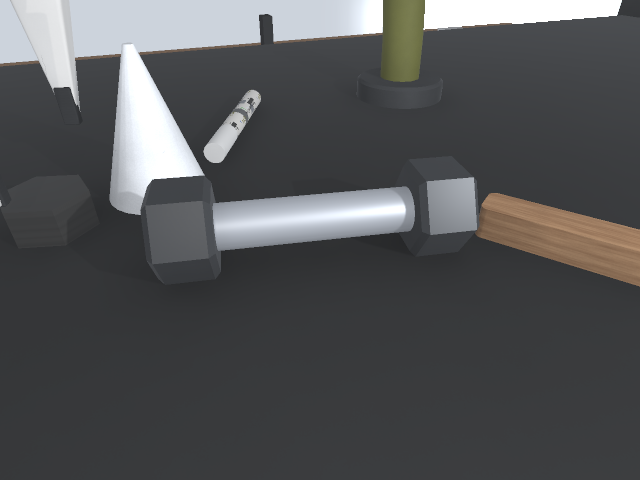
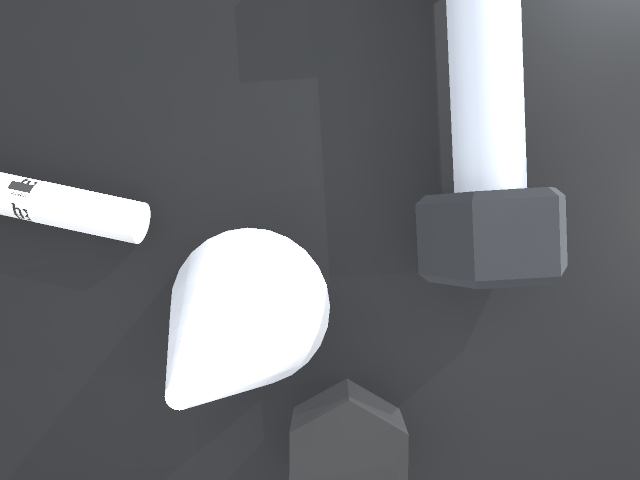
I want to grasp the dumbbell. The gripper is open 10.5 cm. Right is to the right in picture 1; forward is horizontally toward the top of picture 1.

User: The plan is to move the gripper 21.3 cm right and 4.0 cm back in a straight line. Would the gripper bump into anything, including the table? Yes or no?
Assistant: Yes
